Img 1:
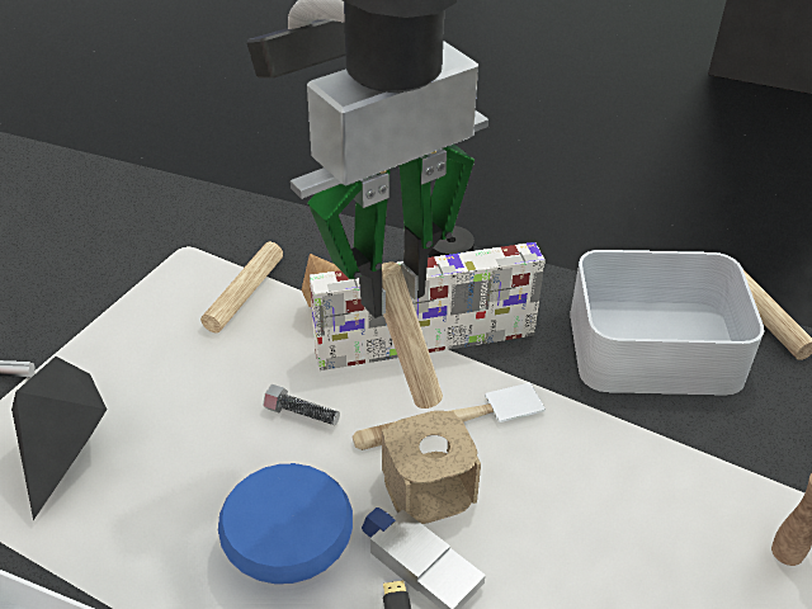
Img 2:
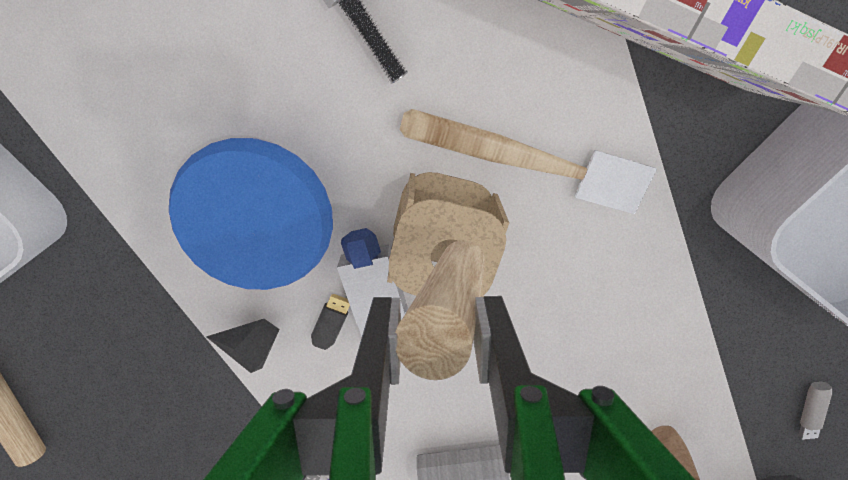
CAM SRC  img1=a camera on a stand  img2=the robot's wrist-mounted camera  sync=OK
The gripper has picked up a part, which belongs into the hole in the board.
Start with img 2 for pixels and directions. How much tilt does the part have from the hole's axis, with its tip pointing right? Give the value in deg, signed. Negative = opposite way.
6
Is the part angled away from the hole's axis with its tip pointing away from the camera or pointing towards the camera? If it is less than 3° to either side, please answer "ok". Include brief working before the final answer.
If it were straight, the part would be seen about 28° from end-on
It's seen about 12° from end-on
Its tail end leans 28 - 12 = 16° towards the camera, so its tip points away from the camera
Final answer: Away
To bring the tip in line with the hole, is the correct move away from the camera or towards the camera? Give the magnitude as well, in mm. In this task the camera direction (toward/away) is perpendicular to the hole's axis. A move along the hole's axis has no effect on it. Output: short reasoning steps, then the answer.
Img 2: tip at [463, 261], hole at [450, 258]
Img 1: tip at [428, 398], hole at [434, 445]
Let g be the gap along the axis, d the offset away from img 2's camera, and s the offset to the right in img 2
s ≈ 6.1 mm
In img 2 it looks 2.2 mm out along the axis: 0.46 g + 0.89 d - 0.02 s = 2.2
In img 1 it looks 31.7 mm out along the axis: 0.63 g - 0.53 d + 0.56 s = 31.7
Solving: g = 32.8 mm, d = -14.4 mm
Final answer: Away, 14.4 mm
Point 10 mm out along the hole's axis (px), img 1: [435, 436]
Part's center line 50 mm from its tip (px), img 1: [409, 342]
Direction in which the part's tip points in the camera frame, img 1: [0.27, 0.80, 0.54]
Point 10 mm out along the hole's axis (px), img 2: [451, 266]
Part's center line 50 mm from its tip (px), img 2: [453, 287]
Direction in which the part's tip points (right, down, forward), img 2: [0.15, -0.16, 0.98]
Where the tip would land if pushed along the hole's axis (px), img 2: [458, 233]
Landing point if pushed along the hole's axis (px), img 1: [427, 429]
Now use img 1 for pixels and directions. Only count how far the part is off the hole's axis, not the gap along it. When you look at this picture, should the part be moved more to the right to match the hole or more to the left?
right
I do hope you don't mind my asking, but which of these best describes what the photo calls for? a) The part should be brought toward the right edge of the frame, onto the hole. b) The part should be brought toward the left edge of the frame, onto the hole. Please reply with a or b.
a
